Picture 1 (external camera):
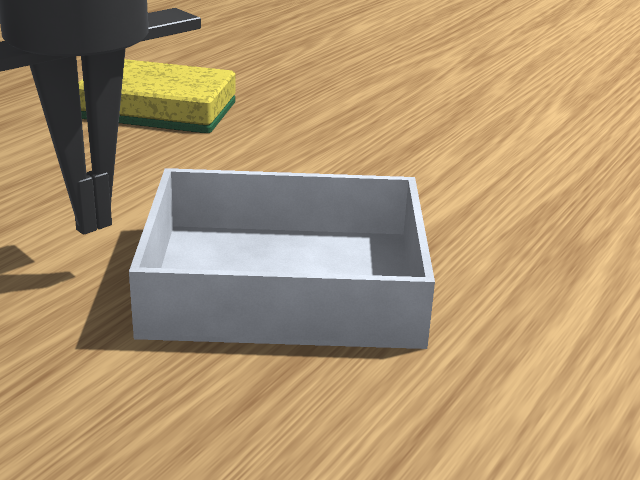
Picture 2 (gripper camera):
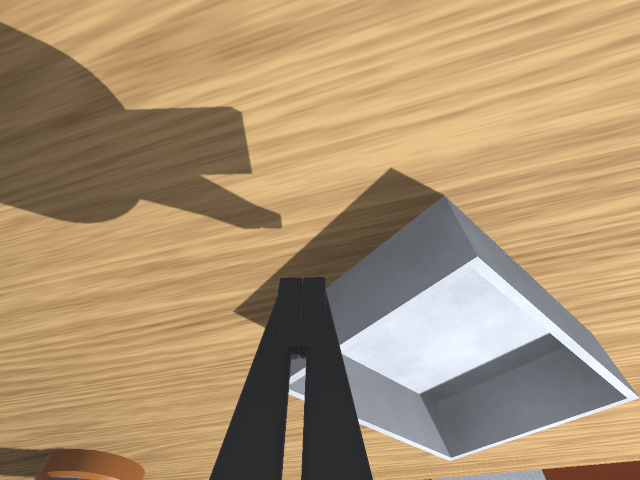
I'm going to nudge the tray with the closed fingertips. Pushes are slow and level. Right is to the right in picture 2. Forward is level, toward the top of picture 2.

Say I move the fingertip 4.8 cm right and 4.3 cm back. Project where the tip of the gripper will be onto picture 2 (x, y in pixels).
[410, 348]

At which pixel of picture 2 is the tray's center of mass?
[444, 347]

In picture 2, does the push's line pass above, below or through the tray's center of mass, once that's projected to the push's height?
Through it

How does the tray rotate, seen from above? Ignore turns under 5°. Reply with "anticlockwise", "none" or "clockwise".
none
